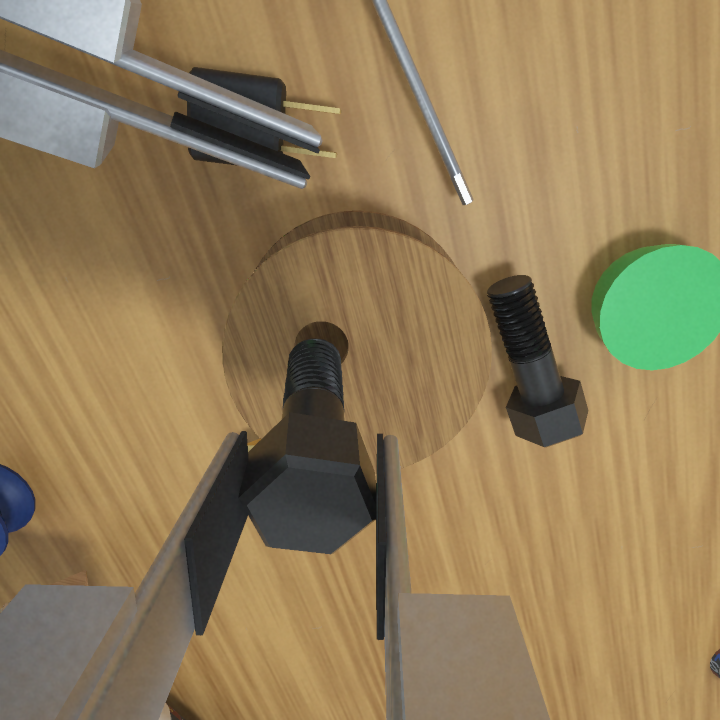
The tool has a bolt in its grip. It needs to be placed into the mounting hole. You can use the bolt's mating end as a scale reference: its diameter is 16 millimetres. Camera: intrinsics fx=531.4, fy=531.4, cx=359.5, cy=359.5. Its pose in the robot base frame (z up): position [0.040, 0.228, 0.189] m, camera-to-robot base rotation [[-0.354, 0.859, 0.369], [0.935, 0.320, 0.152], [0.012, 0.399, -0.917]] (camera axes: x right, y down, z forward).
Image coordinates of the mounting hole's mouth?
(321, 346)

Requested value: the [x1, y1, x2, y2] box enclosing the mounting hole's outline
[294, 321, 348, 371]

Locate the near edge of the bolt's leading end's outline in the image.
(318, 339)

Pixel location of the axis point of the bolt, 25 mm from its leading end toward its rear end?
(313, 408)

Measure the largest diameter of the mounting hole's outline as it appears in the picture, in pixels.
54

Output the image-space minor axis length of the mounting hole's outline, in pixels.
50

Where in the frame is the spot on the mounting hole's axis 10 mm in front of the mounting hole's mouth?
(319, 359)

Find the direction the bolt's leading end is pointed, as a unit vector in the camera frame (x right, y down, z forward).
[-0.06, -0.49, 0.87]

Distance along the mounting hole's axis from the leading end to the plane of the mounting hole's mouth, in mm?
8.7 mm

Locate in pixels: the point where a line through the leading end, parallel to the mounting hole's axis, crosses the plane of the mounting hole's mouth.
(316, 349)

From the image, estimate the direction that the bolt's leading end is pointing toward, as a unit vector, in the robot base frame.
[-0.08, -0.08, -0.99]

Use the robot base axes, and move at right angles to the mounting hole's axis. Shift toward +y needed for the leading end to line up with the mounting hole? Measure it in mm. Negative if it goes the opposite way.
1.2

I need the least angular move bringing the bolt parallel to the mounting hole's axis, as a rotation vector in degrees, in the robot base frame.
[5, -5, 0]

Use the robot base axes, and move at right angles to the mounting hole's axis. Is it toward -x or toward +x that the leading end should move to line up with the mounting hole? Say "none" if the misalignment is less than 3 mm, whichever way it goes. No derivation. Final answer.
none

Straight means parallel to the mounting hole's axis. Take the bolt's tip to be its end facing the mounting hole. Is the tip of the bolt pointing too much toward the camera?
Yes

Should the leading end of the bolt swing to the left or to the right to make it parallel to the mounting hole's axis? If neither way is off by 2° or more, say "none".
right

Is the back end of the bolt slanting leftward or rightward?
It slants rightward.

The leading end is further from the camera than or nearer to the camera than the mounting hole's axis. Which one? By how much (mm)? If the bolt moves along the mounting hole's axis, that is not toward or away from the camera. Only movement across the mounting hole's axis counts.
1.1 mm further

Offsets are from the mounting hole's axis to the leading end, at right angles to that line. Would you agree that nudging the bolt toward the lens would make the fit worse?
No
